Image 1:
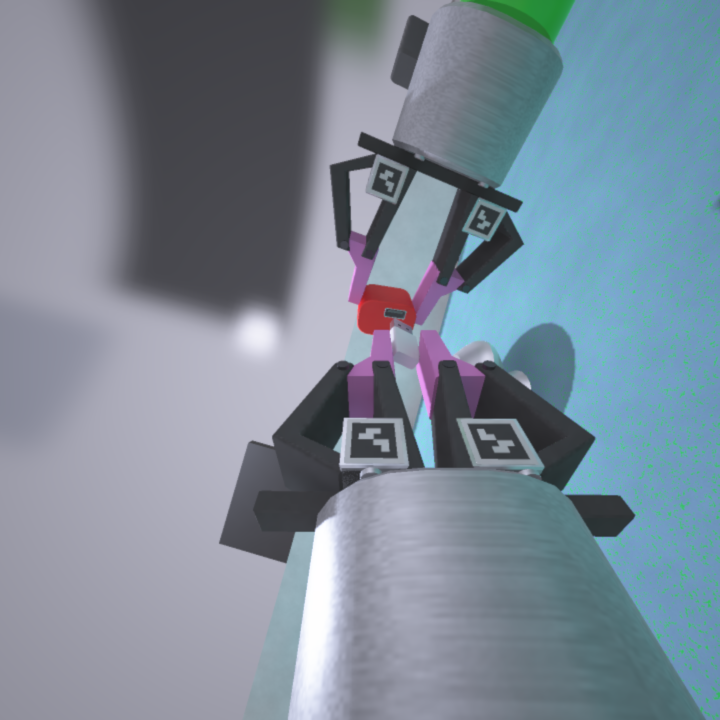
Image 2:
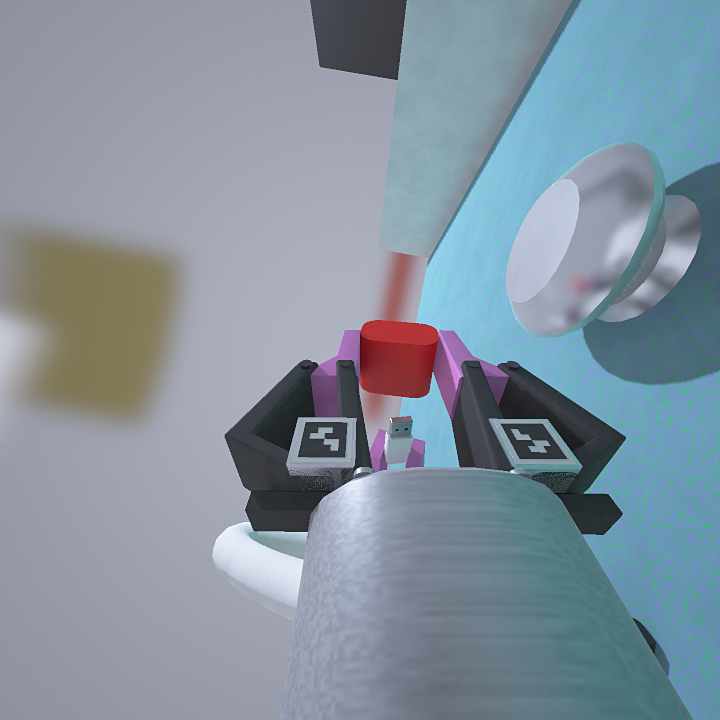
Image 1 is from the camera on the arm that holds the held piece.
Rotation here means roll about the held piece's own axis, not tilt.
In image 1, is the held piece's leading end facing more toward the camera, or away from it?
Away

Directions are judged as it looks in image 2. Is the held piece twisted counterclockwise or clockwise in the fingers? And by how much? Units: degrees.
Counterclockwise, 29°

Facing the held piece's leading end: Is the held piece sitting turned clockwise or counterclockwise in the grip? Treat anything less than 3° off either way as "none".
Counterclockwise

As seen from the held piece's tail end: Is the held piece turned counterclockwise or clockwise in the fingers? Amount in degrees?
Clockwise, 29°
